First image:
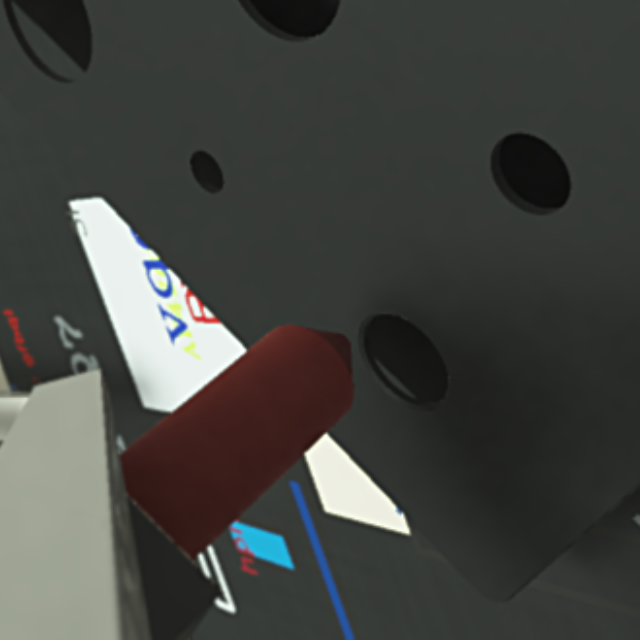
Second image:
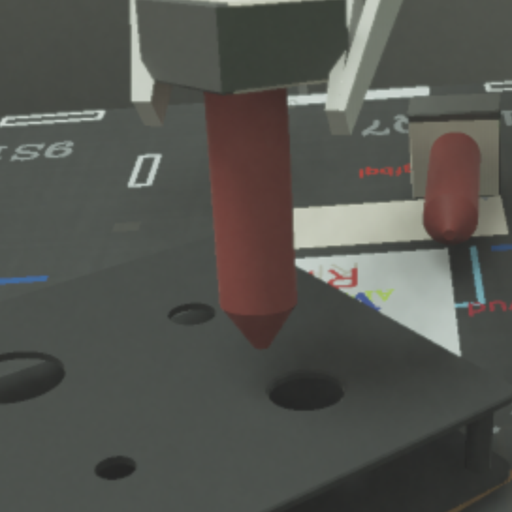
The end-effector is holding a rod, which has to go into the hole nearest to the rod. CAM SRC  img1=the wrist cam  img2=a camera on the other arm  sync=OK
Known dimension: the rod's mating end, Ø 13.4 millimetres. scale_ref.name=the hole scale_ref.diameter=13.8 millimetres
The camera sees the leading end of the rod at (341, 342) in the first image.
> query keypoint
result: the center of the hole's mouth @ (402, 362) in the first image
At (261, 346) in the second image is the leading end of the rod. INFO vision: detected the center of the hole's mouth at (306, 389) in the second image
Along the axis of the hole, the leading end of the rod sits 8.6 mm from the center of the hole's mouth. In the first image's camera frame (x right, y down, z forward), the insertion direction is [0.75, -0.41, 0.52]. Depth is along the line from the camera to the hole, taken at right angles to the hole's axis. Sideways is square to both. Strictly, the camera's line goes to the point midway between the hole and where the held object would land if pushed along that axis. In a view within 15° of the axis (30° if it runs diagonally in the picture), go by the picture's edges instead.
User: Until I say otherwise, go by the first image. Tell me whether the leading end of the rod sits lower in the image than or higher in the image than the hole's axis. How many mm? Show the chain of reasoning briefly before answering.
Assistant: Tip at (341, 342), hole at (402, 362)
Gap along the axis ≈ 8.6 mm
Pushed straight in, it lands at (384, 311)
Its miss has a component of 51.3 px up in the image
Scale that way ≈ 7.85 px/mm
Offset = 51.3 / 7.85 = 6.5 mm
Answer: Higher, 6.5 mm

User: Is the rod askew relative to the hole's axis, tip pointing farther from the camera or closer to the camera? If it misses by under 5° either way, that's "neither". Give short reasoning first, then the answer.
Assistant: If it were straight, the rod would be seen about 54° from end-on
It's seen about 46° from end-on
Its back end leans 54 - 46 = 8° closer to the camera, so its tip points farther from the camera
Answer: Farther
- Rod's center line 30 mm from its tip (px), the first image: (195, 471)
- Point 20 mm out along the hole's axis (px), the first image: (300, 441)
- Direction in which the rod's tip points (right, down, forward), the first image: [0.66, -0.38, 0.64]
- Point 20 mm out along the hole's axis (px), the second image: (301, 289)
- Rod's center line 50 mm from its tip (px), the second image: (243, 50)
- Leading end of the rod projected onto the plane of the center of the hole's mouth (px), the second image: (264, 388)

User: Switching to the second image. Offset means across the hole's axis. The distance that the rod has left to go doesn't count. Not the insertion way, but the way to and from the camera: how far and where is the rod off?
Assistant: 1.2 mm too far from the camera
